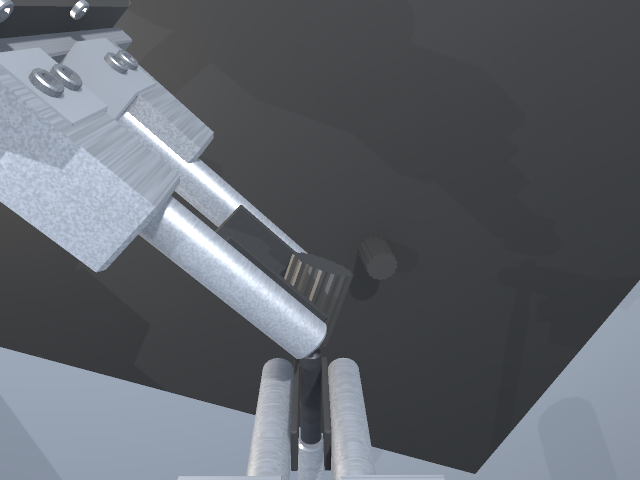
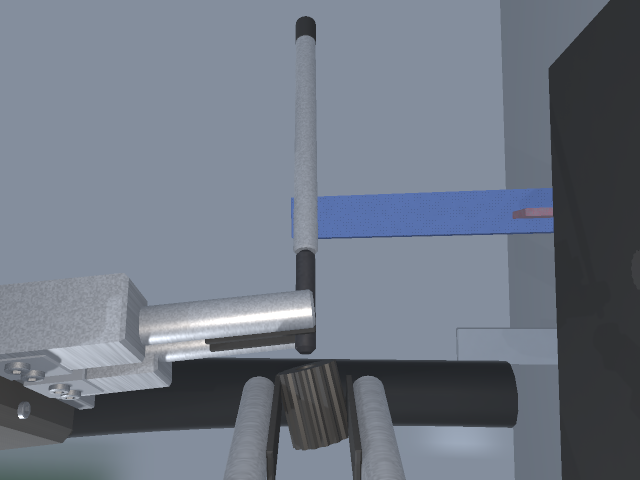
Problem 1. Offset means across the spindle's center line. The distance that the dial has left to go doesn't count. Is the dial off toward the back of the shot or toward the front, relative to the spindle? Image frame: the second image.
Toward the front
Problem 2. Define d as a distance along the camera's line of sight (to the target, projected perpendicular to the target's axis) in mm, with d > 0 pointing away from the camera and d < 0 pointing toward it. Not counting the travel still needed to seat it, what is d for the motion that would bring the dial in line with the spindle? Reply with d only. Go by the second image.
3
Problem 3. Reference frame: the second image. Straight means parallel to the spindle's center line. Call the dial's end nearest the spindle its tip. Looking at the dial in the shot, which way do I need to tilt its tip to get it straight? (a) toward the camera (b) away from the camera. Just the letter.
b
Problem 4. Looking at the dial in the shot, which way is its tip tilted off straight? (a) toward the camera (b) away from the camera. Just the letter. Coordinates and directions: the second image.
a
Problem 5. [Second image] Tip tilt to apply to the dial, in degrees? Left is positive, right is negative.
-14°
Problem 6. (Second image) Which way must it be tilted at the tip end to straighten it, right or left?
right
